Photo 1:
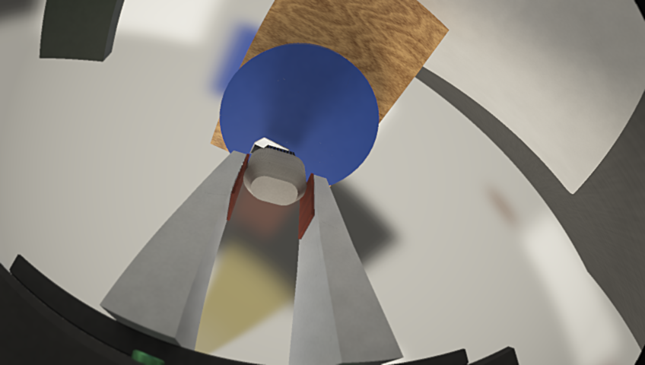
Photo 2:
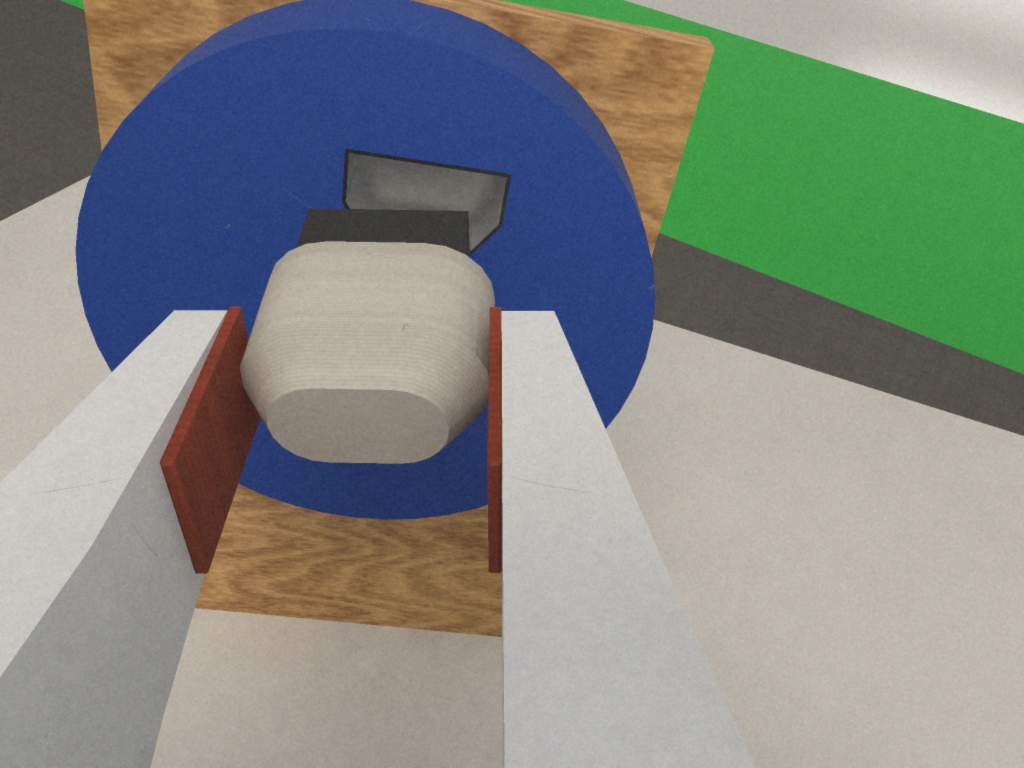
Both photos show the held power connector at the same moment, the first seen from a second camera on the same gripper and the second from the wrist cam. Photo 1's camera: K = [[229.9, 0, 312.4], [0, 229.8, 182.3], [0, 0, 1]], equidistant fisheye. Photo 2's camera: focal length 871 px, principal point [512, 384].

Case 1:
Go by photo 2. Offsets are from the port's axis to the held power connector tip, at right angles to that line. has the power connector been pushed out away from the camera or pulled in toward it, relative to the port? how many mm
pushed out away from the camera, 2.9 mm
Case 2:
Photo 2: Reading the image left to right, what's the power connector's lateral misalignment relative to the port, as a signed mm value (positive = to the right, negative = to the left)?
-3.1 mm
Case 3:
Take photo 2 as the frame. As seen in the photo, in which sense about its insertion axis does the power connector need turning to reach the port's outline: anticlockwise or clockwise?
clockwise
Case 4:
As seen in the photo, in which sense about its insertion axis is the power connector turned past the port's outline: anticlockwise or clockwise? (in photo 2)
anticlockwise
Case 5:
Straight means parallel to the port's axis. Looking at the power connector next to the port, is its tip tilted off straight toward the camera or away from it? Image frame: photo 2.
Its tip is tilted off toward the camera.
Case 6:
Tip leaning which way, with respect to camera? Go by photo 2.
Toward the camera.
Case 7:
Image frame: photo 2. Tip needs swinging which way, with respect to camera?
Away from the camera.
